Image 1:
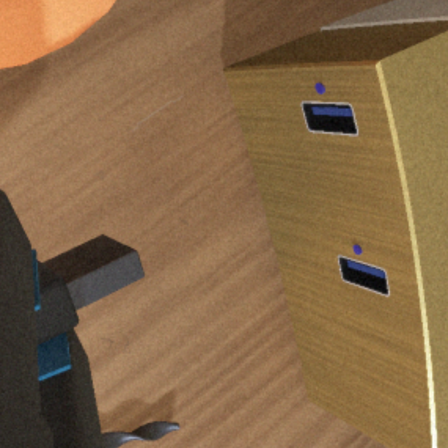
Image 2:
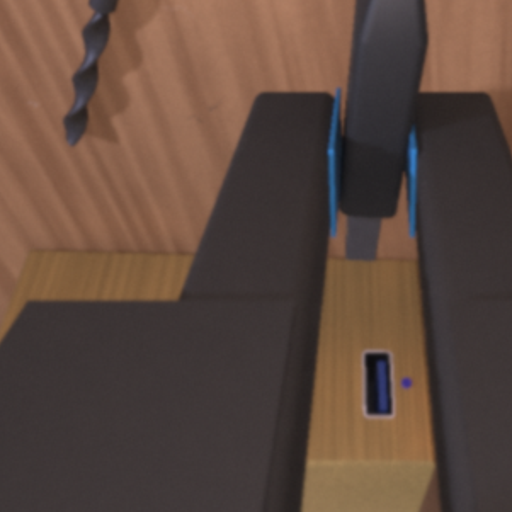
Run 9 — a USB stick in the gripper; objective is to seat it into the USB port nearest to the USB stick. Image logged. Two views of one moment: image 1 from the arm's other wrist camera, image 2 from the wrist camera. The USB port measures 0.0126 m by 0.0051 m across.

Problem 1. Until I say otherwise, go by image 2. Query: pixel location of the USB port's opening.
(378, 383)
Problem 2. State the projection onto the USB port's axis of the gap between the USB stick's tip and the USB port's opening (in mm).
42.4 mm
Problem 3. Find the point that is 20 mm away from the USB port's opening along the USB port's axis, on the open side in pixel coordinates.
(389, 327)
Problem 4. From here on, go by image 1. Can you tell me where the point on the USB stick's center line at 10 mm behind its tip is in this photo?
(66, 281)
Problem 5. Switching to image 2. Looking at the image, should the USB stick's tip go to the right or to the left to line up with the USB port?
Right
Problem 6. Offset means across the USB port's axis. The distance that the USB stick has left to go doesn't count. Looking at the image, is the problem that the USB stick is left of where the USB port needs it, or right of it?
It's left of it.
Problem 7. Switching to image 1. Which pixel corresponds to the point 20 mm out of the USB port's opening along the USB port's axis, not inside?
(240, 160)
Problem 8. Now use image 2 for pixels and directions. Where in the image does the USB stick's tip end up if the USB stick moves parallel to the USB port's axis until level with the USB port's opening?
(343, 365)
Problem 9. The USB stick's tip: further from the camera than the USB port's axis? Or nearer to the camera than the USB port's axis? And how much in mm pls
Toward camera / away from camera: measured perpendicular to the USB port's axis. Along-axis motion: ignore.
Further, 2.3 mm
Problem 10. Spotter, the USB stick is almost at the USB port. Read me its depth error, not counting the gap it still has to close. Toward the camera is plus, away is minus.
-2.3 mm
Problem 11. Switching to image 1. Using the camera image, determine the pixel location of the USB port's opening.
(328, 118)
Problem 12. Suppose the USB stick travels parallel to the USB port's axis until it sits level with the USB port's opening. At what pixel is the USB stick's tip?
(325, 152)
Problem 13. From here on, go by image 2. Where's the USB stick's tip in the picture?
(360, 228)
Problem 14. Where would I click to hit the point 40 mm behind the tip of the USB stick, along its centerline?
(390, 15)
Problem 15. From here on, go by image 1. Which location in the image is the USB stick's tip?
(124, 254)
